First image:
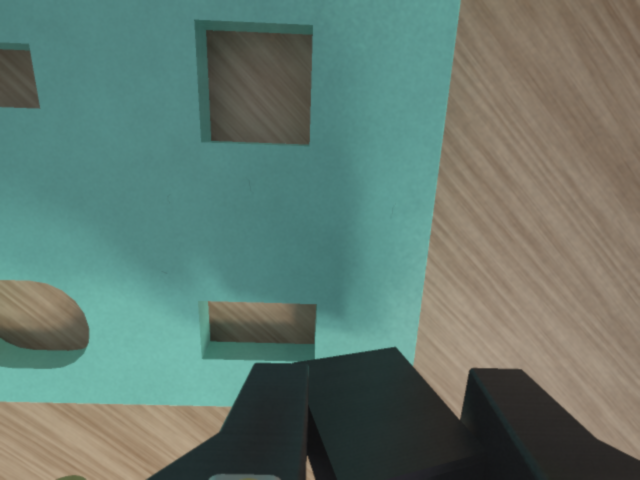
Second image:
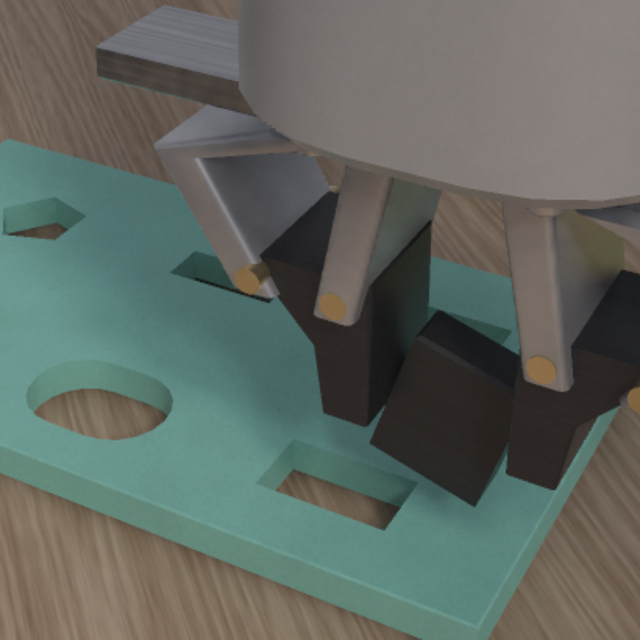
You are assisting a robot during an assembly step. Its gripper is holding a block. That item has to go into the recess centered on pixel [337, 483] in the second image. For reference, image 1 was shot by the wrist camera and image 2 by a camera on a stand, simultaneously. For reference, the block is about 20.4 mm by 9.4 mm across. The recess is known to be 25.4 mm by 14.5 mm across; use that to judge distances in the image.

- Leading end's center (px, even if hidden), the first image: (343, 373)
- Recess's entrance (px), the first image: (258, 332)
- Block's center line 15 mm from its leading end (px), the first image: (378, 434)
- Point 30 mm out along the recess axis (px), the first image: (226, 444)
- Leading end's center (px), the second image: (431, 461)
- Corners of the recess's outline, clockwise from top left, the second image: (293, 438), (418, 482), (384, 530), (255, 483)
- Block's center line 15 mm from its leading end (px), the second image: (460, 400)
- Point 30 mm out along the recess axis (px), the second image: (341, 344)
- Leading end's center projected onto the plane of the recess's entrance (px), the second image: (427, 518)
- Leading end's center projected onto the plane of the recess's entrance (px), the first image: (339, 337)
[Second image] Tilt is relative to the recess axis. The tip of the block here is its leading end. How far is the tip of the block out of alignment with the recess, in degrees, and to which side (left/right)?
15.2 degrees, left
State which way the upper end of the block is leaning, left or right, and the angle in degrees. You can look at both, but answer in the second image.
Right, 15.2 degrees
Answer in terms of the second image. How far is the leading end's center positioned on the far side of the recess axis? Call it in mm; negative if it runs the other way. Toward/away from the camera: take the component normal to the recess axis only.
-7.9
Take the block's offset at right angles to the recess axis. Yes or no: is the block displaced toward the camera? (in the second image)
Yes
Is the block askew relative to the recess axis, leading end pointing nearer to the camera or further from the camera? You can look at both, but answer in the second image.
Further
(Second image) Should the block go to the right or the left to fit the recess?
It should go to the left.
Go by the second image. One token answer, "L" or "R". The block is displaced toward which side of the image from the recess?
R
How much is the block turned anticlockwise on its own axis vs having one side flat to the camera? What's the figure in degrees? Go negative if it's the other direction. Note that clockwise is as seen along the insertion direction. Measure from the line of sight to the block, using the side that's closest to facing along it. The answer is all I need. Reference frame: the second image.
-7.0
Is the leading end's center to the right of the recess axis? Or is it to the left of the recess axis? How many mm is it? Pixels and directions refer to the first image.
18.0 mm right
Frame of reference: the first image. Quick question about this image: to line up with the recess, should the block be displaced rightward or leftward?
It should be displaced leftward.
